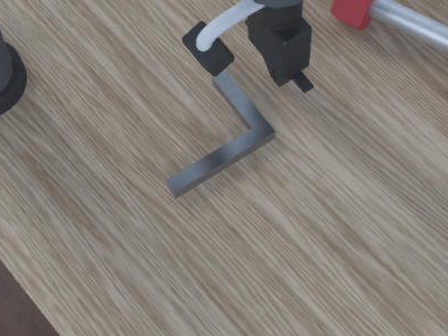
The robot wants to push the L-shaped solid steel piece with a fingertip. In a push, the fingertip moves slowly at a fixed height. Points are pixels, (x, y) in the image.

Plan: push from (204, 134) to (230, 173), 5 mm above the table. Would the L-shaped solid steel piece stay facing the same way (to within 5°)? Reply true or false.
false
